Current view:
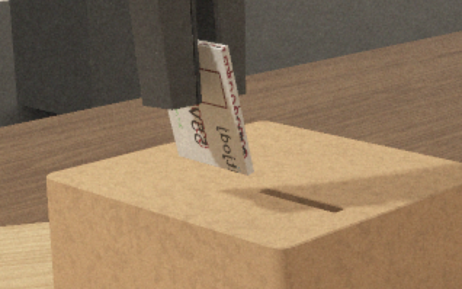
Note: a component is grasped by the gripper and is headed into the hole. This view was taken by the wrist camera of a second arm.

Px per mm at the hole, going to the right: 4.1
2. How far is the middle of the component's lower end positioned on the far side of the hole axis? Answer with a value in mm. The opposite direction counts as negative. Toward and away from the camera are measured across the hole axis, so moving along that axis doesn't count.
-2.0
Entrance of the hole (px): (300, 199)
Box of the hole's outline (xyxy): [256, 187, 346, 212]
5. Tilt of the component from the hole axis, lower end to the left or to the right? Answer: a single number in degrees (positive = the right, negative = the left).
9
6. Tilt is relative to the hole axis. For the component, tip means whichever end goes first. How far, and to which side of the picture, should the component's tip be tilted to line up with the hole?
9° to the left
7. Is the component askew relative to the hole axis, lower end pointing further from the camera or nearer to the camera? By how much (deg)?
11 degrees further
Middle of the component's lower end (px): (215, 164)
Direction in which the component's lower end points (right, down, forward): [0.15, 0.88, 0.45]
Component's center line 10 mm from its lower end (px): (207, 126)
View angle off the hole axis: 73 degrees
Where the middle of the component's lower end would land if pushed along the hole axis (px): (217, 204)
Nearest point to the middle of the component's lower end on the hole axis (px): (299, 160)
